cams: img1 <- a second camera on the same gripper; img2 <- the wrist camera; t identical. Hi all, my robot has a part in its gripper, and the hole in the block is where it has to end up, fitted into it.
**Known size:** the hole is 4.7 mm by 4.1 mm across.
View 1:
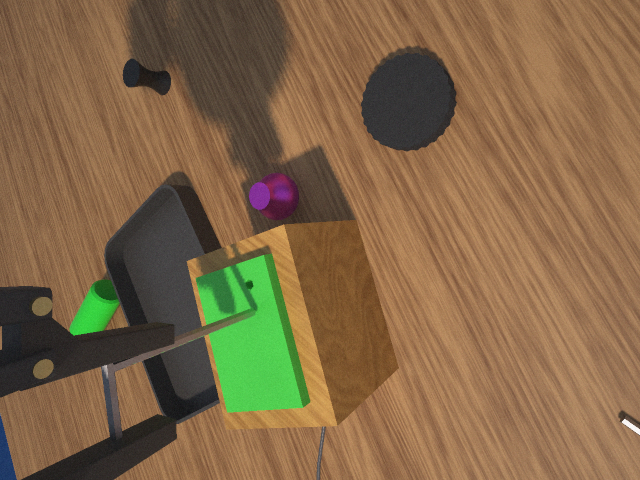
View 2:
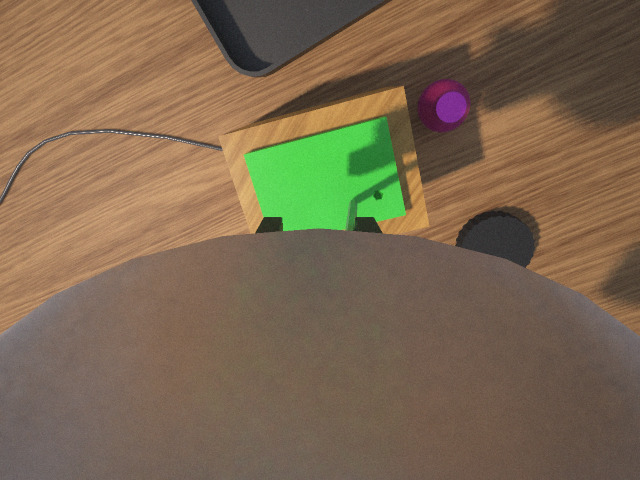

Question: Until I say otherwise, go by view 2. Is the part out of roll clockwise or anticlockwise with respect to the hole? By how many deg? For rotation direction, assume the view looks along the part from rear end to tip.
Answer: Hard to tell from this view: probably between 38° clockwise and 8° clockwise. A closer look or another angle would help.

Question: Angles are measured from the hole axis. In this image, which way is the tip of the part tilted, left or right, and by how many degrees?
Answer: Right, 2 degrees

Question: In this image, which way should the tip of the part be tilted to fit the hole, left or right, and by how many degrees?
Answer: Left, 2 degrees

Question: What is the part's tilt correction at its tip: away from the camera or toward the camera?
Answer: The tip needs 4° toward the camera.

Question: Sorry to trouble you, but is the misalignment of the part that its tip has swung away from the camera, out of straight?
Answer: Yes
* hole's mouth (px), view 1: (248, 284)
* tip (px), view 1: (253, 311)
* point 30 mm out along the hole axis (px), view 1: (194, 297)
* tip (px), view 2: (353, 202)
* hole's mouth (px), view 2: (378, 195)
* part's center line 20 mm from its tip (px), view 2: (352, 213)
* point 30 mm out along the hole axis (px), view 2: (386, 214)
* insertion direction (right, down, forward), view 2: [0.05, -0.33, 0.94]
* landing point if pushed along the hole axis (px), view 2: (353, 201)
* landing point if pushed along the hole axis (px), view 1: (255, 310)
